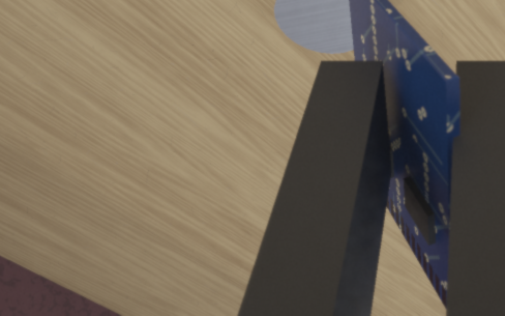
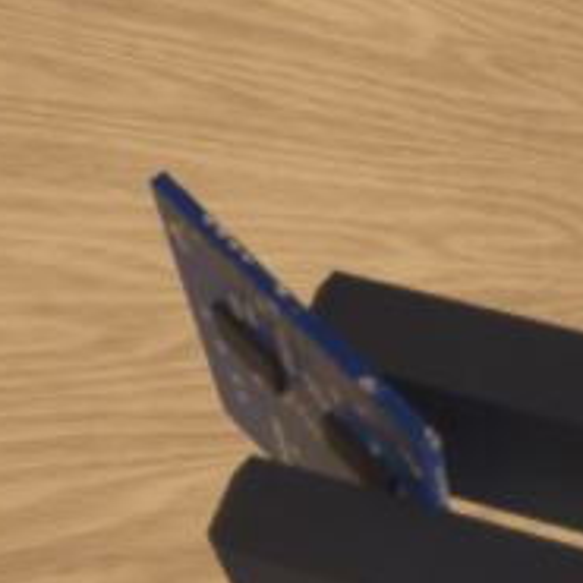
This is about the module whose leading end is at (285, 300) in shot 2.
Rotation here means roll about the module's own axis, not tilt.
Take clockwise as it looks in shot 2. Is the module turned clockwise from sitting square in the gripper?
yes
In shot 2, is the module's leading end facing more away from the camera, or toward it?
toward
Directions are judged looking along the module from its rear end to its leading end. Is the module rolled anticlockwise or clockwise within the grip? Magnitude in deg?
anticlockwise, 28 deg
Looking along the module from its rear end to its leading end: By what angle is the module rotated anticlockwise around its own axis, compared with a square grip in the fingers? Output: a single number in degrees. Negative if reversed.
28
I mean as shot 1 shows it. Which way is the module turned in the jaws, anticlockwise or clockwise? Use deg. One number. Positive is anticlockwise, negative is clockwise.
28
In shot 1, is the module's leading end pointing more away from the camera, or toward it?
away
